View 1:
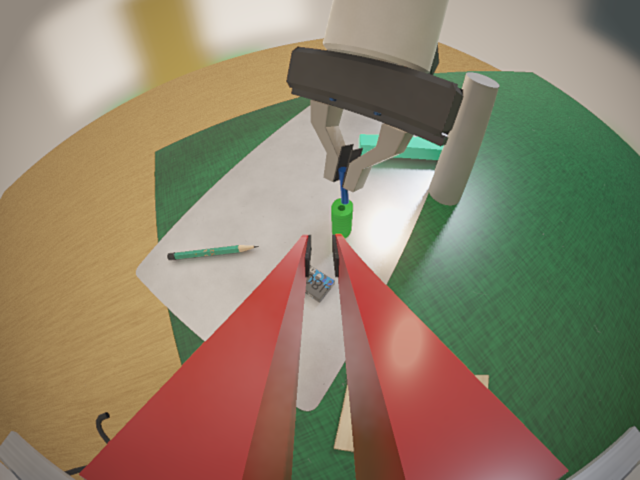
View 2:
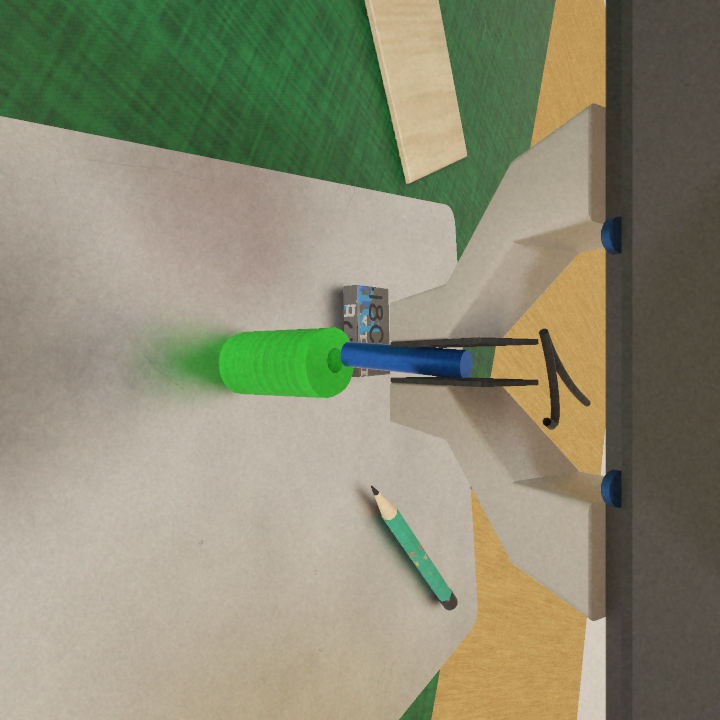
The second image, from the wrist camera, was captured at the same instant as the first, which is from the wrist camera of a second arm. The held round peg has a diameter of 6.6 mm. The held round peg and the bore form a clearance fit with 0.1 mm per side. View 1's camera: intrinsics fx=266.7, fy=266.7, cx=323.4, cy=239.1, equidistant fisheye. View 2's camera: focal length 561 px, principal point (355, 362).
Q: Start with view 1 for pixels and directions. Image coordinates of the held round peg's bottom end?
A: (345, 201)
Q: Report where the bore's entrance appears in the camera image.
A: (341, 207)
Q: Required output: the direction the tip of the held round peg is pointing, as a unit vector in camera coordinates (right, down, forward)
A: [0.11, 0.61, 0.79]
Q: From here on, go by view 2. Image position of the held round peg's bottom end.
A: (348, 354)
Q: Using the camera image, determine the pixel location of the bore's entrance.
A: (335, 360)
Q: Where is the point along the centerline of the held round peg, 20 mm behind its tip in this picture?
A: (415, 360)
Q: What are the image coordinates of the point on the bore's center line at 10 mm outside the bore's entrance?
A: (365, 360)
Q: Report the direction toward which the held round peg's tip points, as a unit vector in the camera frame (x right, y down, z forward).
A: [-0.81, -0.08, 0.59]
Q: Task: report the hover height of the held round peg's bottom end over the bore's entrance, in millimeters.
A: 6
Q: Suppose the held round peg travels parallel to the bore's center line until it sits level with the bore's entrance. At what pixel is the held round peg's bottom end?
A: (329, 354)
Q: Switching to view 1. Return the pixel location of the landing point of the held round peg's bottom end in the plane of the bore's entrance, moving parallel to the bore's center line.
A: (345, 207)
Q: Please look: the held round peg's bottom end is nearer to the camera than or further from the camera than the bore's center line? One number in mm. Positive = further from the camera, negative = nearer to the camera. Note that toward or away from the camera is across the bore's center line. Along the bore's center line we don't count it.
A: 1
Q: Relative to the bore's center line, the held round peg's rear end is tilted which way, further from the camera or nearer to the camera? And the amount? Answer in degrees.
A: 3° further
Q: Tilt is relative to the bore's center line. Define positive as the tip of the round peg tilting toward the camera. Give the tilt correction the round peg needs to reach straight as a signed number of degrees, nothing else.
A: -3
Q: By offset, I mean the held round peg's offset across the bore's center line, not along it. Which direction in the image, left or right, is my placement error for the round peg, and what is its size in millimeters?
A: Right, 3 mm
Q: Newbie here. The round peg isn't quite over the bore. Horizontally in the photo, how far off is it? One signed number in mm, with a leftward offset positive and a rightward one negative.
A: -3 mm
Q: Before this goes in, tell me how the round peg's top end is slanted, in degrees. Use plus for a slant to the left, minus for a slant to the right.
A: +4°
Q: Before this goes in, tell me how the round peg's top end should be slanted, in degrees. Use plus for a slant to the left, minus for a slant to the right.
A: -4°
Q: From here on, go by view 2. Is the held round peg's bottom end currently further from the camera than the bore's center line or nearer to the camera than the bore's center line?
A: Nearer
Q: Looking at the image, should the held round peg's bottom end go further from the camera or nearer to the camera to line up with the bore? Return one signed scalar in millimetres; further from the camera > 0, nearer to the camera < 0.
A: 3
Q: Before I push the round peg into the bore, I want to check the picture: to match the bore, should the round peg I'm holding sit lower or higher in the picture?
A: lower
